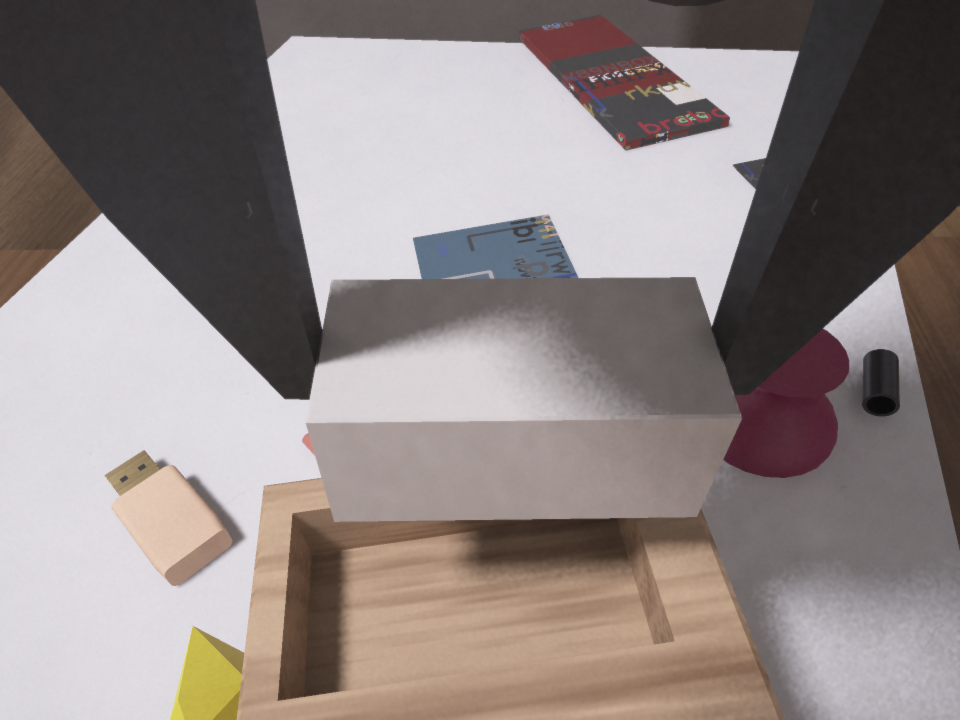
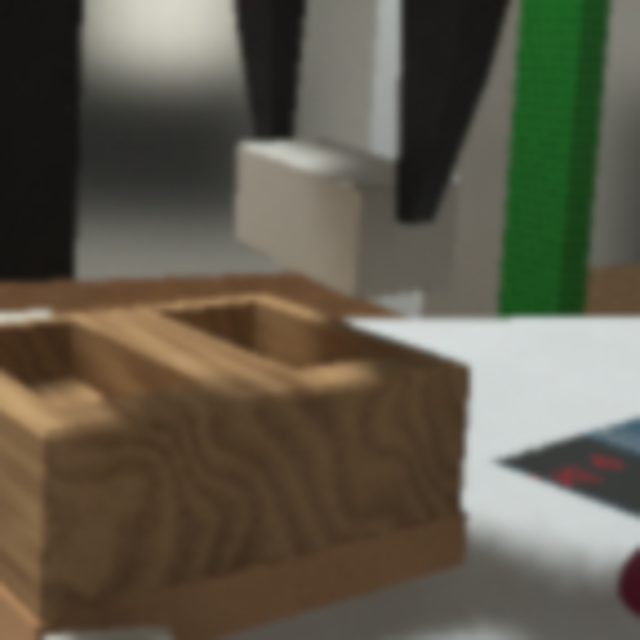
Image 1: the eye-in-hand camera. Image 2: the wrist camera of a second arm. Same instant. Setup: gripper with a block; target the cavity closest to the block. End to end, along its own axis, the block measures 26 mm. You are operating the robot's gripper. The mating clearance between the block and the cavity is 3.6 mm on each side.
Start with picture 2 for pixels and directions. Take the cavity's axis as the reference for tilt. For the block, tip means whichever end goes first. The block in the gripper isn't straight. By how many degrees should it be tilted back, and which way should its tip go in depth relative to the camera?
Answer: 5.3°, tip toward the camera
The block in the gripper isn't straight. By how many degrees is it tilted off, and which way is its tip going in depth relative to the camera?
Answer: 5.3°, tip away from the camera
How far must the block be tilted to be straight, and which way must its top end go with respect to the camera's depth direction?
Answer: 5.3 degrees, top end away from the camera
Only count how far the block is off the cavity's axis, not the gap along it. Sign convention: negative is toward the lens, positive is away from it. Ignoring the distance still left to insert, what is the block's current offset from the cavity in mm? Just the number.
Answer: -1.4
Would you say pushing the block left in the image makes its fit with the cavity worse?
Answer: No
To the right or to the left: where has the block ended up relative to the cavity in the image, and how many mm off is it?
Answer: To the right, 14.8 mm
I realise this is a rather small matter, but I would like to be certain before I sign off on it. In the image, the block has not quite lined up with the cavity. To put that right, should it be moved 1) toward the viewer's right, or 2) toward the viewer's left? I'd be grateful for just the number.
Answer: 2
